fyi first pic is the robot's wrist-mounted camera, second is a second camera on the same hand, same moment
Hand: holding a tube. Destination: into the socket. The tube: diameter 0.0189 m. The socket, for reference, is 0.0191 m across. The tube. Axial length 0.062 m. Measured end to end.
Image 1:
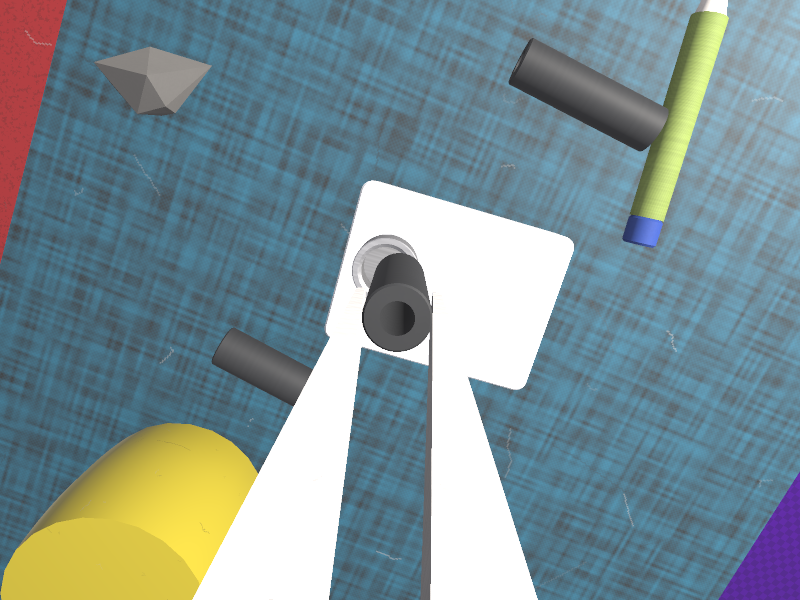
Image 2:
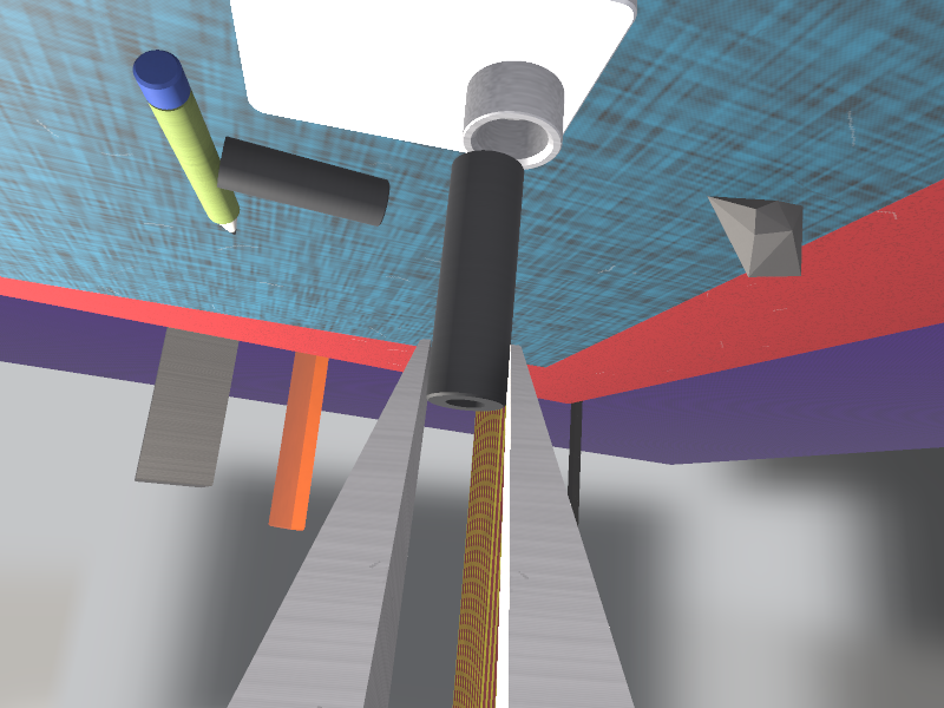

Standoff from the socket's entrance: 8.8 mm
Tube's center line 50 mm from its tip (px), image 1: (397, 308)
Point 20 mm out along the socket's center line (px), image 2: (507, 212)
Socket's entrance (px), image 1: (385, 271)
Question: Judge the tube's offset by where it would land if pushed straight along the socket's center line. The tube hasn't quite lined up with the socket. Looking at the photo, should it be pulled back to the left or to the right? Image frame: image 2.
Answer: It should be pulled back to the right.
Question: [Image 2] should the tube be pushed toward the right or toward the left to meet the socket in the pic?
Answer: toward the right
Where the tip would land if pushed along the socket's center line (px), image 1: (399, 274)
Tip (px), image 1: (399, 278)
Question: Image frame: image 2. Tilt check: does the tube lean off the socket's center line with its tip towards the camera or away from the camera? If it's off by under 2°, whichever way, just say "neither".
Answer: neither
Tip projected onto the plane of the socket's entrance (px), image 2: (490, 141)
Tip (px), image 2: (487, 171)
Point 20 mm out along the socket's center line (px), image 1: (382, 280)
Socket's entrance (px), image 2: (511, 143)
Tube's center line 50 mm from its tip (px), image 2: (470, 356)
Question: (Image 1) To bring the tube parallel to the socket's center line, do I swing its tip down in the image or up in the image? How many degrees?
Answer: 0.0°
